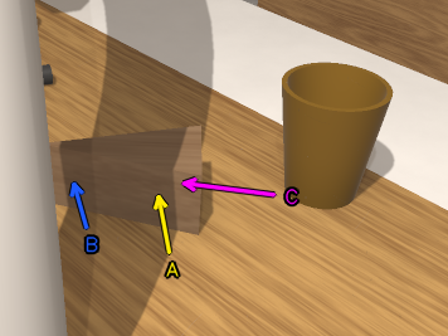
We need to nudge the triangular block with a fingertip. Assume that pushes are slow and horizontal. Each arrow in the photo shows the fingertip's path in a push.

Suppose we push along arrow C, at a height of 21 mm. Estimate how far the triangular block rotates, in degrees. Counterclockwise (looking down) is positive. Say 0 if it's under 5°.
0
